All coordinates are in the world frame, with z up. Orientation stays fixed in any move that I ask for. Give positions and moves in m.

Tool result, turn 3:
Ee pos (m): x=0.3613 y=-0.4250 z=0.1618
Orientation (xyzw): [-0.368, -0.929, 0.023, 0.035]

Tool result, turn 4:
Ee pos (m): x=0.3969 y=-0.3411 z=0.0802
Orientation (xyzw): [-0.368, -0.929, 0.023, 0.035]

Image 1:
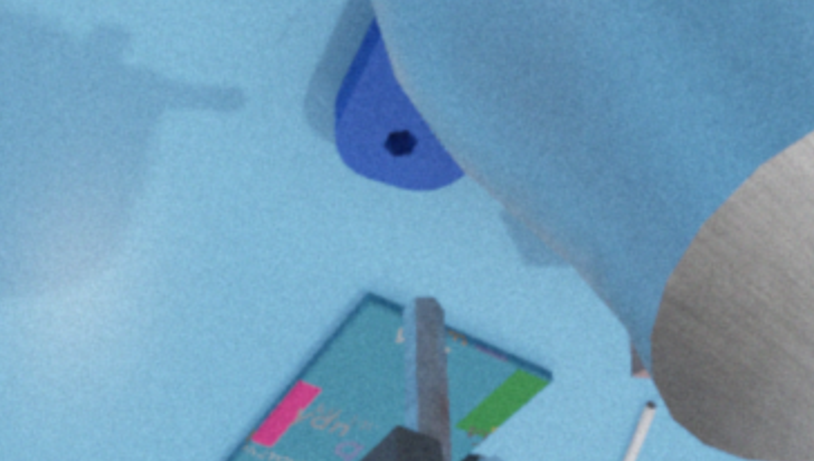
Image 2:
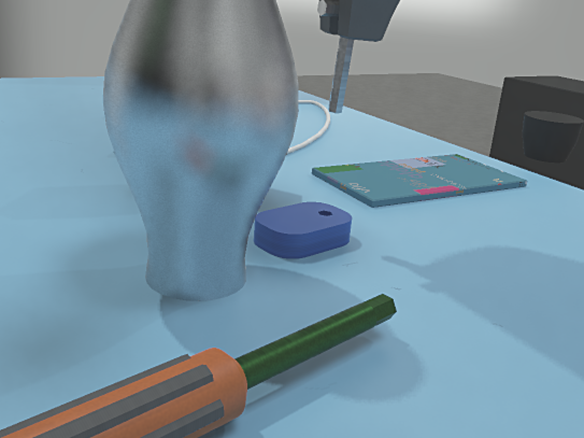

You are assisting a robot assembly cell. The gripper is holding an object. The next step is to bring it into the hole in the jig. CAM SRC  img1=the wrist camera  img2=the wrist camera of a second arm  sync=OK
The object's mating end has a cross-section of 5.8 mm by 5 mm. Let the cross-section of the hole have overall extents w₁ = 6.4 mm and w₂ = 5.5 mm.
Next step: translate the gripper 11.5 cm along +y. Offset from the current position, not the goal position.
x=0.0000 y=0.1150 z=0.0000
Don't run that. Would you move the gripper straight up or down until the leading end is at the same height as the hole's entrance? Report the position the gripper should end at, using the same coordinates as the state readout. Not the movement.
x=0.3969 y=-0.3411 z=0.0383
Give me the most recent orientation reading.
[-0.368, -0.929, 0.023, 0.035]
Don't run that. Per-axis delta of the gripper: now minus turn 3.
x=0.0356 y=0.0839 z=-0.0816
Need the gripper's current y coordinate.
-0.3411 m
